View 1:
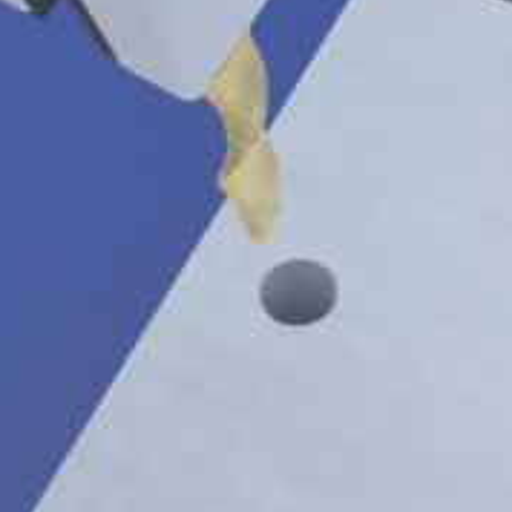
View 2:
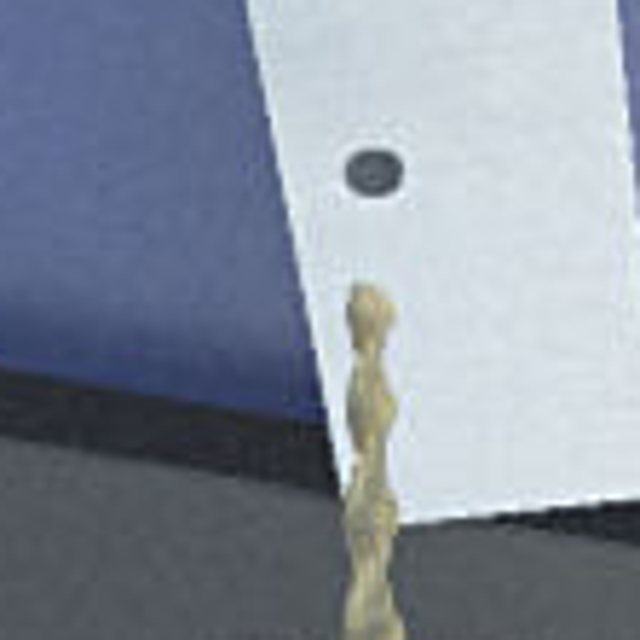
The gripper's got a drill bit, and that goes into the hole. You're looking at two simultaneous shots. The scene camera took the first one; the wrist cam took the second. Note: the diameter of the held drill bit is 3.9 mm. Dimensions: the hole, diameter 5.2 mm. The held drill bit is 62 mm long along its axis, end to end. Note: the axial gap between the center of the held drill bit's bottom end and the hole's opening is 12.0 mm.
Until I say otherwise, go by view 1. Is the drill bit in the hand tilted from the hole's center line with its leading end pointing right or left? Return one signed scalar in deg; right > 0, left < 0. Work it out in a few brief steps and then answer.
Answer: Leading end at [255, 218]
10 mm back along its center line: [240, 126]
If it were straight, that would be at [240, 126]
The difference has a component of 0.1 px right
At about 16.74 px/mm, that's 0.1 / 16.74 = 0.0 mm
Its tail end leans asin(0.0 / 10) = 0° that way
=> 0
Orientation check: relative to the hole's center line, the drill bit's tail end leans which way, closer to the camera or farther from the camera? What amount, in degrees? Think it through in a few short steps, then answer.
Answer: If it were straight, the drill bit would be seen about 34° from end-on
It's seen about 34° from end-on
Its tail end leans 34 - 34 = 0°
=> 0 deg
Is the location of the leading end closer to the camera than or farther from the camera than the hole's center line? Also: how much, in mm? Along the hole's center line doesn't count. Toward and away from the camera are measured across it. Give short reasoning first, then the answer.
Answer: View 1: leading end at [255, 218], hole at [298, 292]
View 2: leading end at [372, 296], hole at [374, 173]
Let g be the gap along the axis, d the offset away from view 1's camera, and s the offset to the right in view 1
s ≈ -2.0 mm
In view 1 it looks 4.9 mm out along the axis: 0.54 g + 0.84 d + 0.01 s = 4.9
In view 2 it looks 9.2 mm out along the axis: 0.59 g - 0.59 d - 0.55 s = 9.2
Solving: g = 11.9 mm, d = -1.8 mm
=> closer, 1.8 mm
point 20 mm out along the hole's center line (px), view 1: [272, 116]
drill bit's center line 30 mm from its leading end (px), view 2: [373, 615]
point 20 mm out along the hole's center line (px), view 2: [375, 340]
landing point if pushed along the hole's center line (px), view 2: [371, 199]
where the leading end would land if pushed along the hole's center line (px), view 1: [271, 320]
